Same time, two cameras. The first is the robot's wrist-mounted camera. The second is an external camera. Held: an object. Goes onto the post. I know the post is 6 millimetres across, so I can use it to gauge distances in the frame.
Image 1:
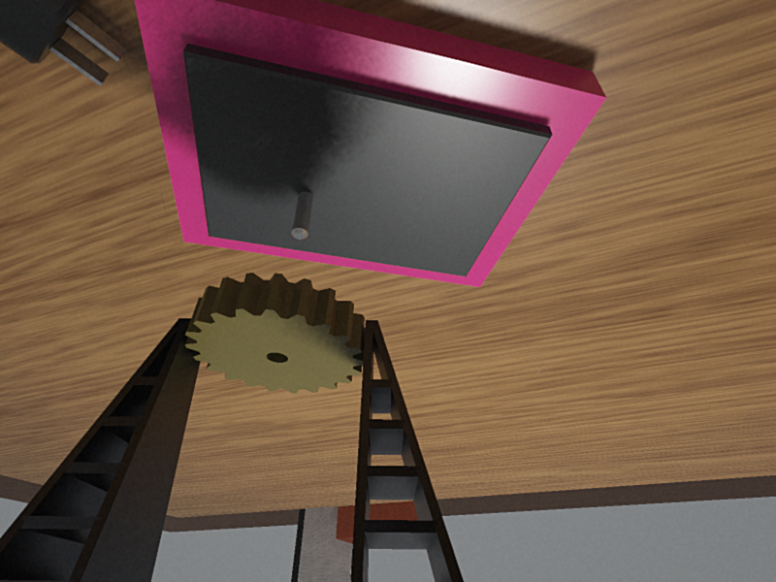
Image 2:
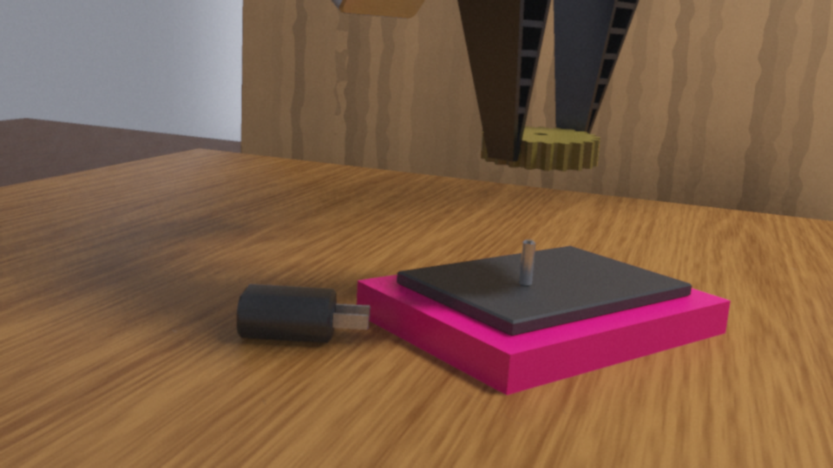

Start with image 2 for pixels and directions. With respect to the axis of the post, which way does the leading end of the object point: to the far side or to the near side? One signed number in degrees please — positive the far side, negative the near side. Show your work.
If it were straight, the object would be seen about 82° from end-on
It's seen about 80° from end-on
Its tail end leans 82 - 80 = 2° to the near side, so its leading end points to the far side
So: 2
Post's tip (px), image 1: (299, 236)
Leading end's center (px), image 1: (284, 324)
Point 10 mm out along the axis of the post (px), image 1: (295, 257)
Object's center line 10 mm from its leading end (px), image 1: (278, 352)
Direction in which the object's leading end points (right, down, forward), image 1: [0.04, -0.81, 0.59]
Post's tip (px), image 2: (529, 240)
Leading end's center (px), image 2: (538, 160)
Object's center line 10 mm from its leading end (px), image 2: (540, 137)
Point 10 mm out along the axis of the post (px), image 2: (531, 218)
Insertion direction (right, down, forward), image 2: [-0.06, 0.97, 0.23]
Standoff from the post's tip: 37.0 mm
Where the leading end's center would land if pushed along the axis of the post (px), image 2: (530, 240)
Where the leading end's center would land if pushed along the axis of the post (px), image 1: (299, 237)
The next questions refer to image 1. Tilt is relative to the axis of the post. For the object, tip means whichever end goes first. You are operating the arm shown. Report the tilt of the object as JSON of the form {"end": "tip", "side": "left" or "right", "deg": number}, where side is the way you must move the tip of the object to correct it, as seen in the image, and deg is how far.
{"end": "tip", "side": "left", "deg": 2}
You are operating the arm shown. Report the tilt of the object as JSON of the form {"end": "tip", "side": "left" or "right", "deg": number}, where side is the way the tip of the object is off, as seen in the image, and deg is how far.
{"end": "tip", "side": "right", "deg": 2}
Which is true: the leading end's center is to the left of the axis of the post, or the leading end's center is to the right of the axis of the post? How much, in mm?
Right, 0.2 mm
